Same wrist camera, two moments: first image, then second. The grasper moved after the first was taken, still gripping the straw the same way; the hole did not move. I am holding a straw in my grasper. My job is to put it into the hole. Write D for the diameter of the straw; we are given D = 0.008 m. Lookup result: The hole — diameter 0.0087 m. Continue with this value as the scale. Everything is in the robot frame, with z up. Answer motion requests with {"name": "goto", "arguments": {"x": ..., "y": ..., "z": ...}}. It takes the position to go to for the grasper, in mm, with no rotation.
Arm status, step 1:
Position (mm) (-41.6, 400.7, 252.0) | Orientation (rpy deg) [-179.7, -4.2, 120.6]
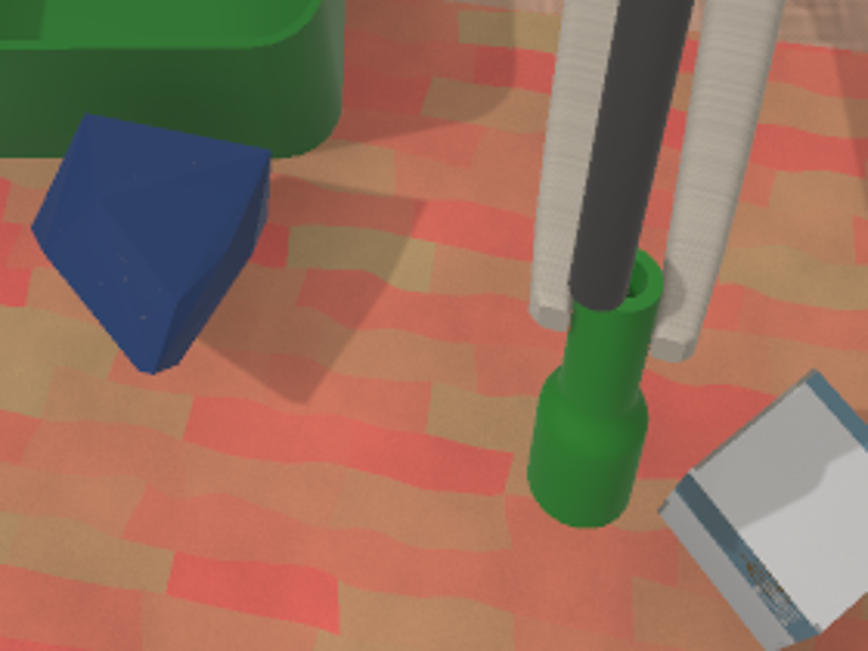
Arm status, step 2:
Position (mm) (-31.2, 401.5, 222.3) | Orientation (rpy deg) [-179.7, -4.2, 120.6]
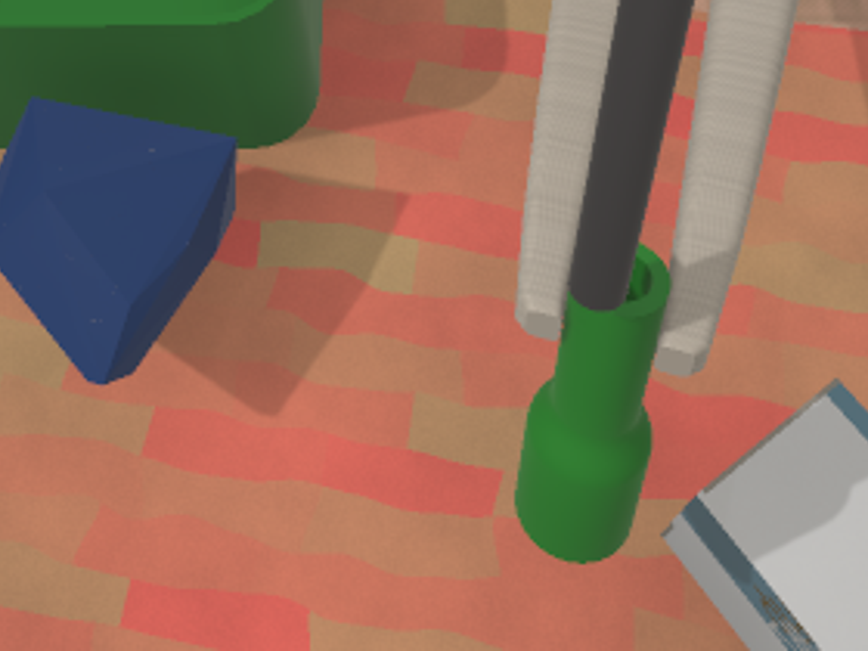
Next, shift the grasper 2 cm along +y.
{"name": "goto", "arguments": {"x": -31.2, "y": 421.5, "z": 222.3}}

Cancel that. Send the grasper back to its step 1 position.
{"name": "goto", "arguments": {"x": -41.6, "y": 400.7, "z": 252.0}}
